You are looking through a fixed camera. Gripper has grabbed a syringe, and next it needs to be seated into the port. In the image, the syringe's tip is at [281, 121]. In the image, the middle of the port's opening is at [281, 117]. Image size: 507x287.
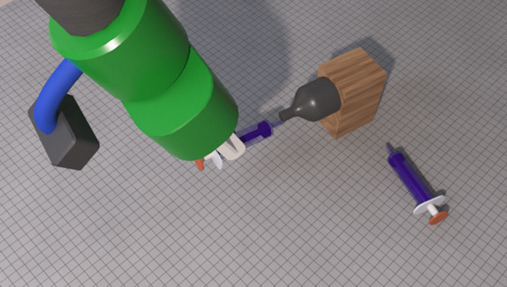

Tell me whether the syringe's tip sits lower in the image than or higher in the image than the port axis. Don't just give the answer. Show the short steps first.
Tip at [281, 121], port at [281, 117]
Gap along the axis ≈ 2.3 mm
Pushed straight in, it lands at [283, 120]
Its miss has a component of 4.2 px down in the image
Scale that way ≈ 1.06 px/mm
Offset = 4.2 / 1.06 = 4.0 mm
=> Lower
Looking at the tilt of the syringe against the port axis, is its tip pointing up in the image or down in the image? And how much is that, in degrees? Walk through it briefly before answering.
Tip at [281, 121]
50 mm back along its center line: [235, 142]
If it were straight, that would be at [235, 144]
The difference has a component of 1.0 px up in the image
At about 1.1 px/mm, that's 1.0 / 1.1 = 0.9 mm
Its back end leans asin(0.9 / 50) = 1° that way, so its tip points down in the image
=> Down, 1°
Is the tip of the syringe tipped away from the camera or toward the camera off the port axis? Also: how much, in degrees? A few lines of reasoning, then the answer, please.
If it were straight, the syringe would be seen about 68° from end-on
It's seen about 66° from end-on
Its back end leans 68 - 66 = 2° toward the camera, so its tip points away from the camera
=> Away, 2°
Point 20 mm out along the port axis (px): [263, 125]
